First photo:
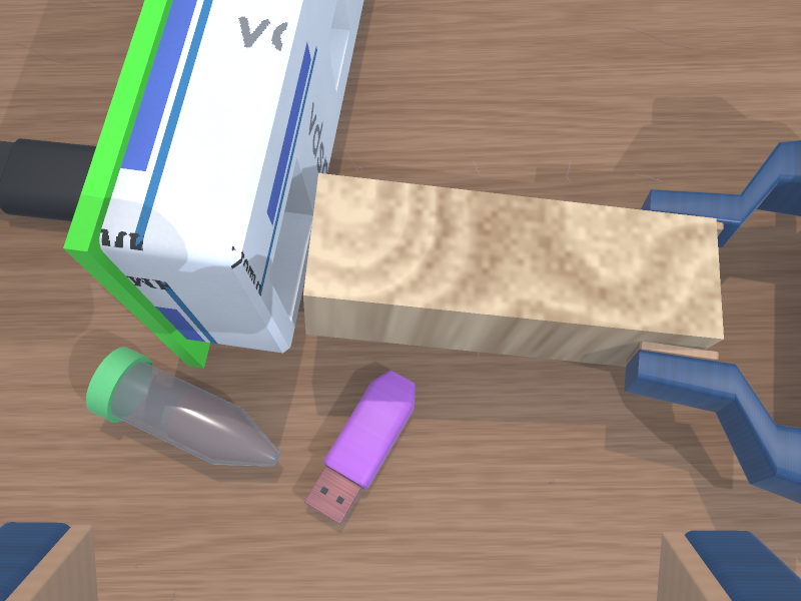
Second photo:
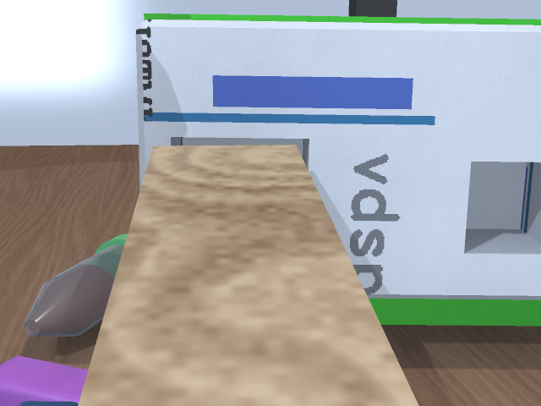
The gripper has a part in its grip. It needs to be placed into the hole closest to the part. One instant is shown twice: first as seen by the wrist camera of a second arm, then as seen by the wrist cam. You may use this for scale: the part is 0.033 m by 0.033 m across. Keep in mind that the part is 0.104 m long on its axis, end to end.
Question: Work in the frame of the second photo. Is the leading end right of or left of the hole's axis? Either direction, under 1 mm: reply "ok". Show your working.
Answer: Leading end at [225, 212], hole at [239, 205]
Gap along the axis ≈ 5.5 mm
Pushed straight in, it lands at [226, 207]
Its miss has a component of 12.9 px left
Scale that way ≈ 4.06 px/mm
Offset = 12.9 / 4.06 = 3.2 mm
=> left
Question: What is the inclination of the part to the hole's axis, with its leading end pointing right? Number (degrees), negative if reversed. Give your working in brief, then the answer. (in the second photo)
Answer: Leading end at [225, 212]
50 mm back along its center line: [232, 313]
If it were straight, that would be at [209, 280]
The difference has a component of 22.2 px right
At about 5.89 px/mm, that's 22.2 / 5.89 = 3.8 mm
Its rear end leans asin(3.8 / 50) = 4° that way, so its leading end points left
=> -4
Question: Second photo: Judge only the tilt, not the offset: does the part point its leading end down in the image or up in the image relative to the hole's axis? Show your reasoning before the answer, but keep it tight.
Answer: Leading end at [225, 212]
50 mm back along its center line: [232, 313]
If it were straight, that would be at [209, 280]
The difference has a component of 34.3 px down in the image
At about 5.58 px/mm, that's 34.3 / 5.58 = 6.1 mm
Its rear end leans asin(6.1 / 50) = 7° that way, so its leading end points up in the image
=> up
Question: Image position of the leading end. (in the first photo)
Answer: [311, 257]
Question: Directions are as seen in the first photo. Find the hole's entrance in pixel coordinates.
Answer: [293, 243]
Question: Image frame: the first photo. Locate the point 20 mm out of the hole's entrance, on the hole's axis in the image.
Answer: [367, 253]
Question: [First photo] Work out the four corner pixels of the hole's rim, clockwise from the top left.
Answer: [296, 156], [314, 215], [291, 322], [269, 277]
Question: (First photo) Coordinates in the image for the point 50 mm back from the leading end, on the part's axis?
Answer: [496, 277]
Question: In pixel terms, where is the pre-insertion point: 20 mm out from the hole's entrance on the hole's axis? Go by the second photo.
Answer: [236, 225]
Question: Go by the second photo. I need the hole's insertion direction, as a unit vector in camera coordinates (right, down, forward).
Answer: [-0.01, -0.22, 0.98]
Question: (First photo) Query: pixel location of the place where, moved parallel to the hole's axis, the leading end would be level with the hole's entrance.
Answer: [291, 255]
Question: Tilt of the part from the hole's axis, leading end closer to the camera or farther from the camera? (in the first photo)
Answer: closer
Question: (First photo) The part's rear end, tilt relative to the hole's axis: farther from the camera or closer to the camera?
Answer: farther
